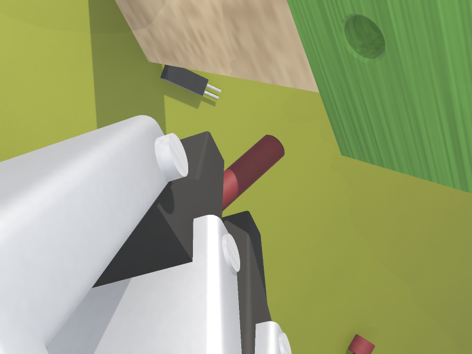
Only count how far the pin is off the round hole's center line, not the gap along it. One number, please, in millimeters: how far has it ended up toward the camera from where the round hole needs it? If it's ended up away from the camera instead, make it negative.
-27.4 mm

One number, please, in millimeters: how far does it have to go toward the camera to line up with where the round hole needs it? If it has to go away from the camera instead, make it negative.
+27.4 mm

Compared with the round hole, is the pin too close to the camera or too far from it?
Too far

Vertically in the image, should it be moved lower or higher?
Higher

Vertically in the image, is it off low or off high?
Low
